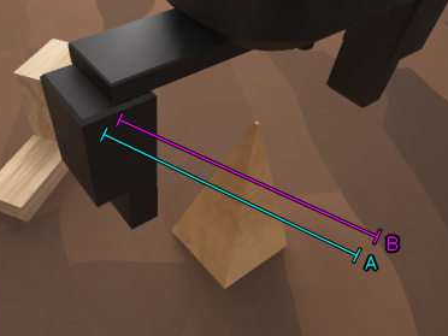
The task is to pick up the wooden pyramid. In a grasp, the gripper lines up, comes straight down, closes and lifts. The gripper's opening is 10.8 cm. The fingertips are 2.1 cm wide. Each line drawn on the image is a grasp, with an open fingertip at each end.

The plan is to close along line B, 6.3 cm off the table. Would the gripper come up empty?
Yes.
